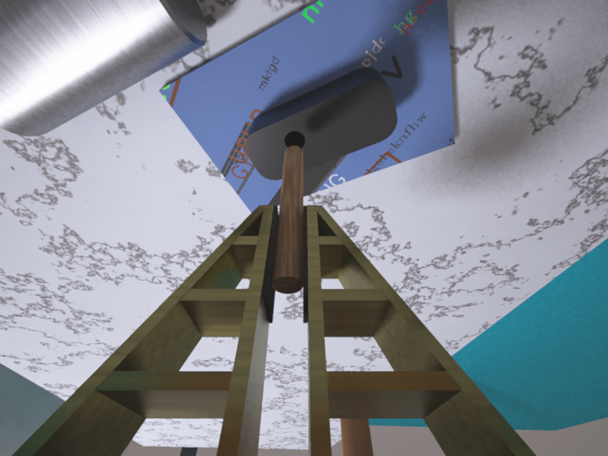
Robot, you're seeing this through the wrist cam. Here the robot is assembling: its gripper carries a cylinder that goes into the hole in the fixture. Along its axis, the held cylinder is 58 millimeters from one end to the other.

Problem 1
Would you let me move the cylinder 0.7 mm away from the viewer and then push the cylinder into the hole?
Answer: Yes. It's already straight, so go ahead.
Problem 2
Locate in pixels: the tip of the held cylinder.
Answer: x=294, y=154
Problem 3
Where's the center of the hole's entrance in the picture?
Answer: x=294, y=141
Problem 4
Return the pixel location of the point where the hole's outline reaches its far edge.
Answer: x=294, y=150
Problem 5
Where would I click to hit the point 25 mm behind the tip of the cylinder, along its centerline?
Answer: x=292, y=194
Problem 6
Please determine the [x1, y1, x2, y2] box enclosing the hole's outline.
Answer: [284, 131, 305, 150]
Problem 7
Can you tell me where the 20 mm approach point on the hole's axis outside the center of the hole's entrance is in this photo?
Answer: x=293, y=167
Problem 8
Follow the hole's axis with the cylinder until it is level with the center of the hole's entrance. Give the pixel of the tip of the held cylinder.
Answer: x=294, y=139
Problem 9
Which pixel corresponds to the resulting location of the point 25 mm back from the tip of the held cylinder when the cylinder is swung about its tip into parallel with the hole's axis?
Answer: x=292, y=194
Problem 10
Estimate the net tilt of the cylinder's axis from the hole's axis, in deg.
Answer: 0
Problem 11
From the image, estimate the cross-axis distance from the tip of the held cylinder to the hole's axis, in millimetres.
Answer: 0.7
